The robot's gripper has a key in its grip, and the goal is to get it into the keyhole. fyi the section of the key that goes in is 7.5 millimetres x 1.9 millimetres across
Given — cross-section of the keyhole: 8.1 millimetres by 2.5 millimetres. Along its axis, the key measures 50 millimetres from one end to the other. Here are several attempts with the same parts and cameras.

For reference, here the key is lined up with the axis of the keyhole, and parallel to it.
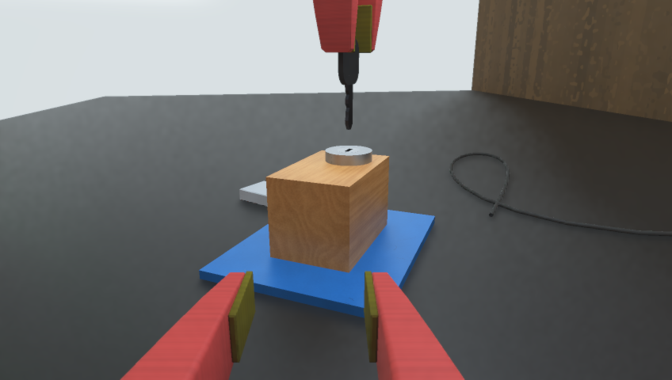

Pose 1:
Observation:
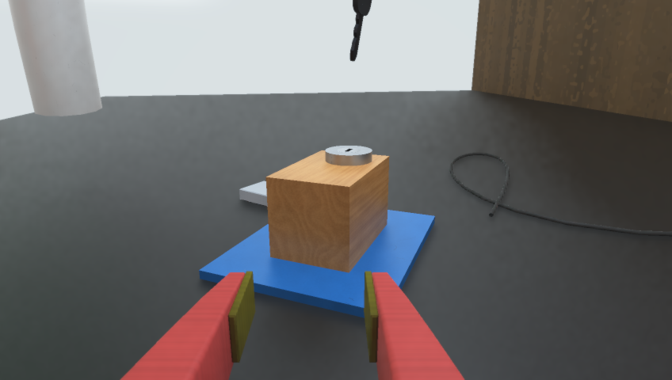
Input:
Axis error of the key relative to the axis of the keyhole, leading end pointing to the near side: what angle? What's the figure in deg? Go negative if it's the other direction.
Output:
3
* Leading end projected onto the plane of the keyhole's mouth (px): (351, 147)
